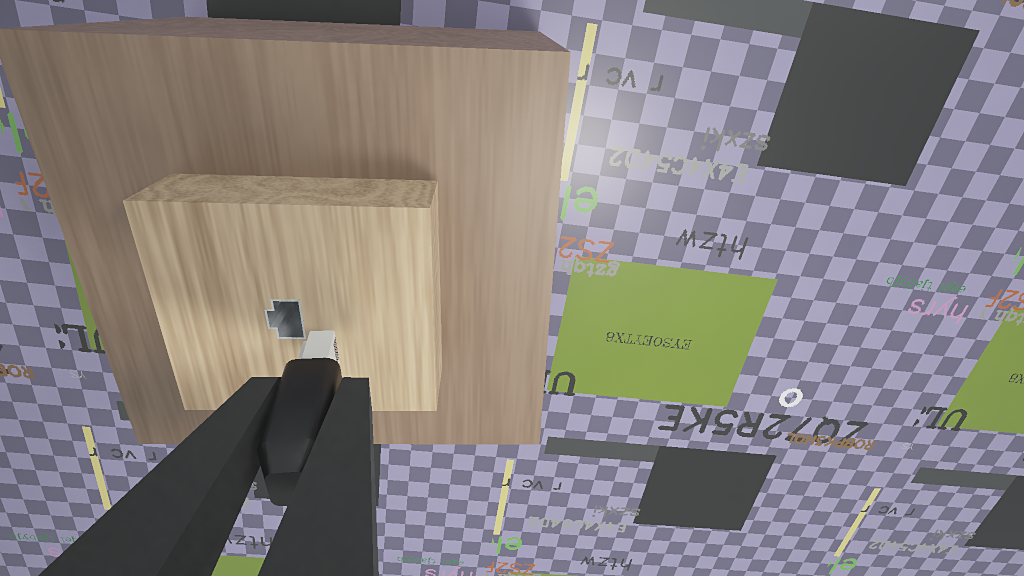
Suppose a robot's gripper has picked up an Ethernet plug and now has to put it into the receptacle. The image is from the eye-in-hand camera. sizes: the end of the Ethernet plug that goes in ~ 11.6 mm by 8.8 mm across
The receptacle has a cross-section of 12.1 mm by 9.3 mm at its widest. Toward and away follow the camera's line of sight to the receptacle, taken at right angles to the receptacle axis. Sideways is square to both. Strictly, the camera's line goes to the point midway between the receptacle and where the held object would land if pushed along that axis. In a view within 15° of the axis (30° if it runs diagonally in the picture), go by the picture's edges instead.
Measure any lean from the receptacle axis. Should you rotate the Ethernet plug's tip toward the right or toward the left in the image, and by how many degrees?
Toward the right, 6.7°
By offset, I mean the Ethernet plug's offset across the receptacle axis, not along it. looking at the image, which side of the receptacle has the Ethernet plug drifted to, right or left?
right
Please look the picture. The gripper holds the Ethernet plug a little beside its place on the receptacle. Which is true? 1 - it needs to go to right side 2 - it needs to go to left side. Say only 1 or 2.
2
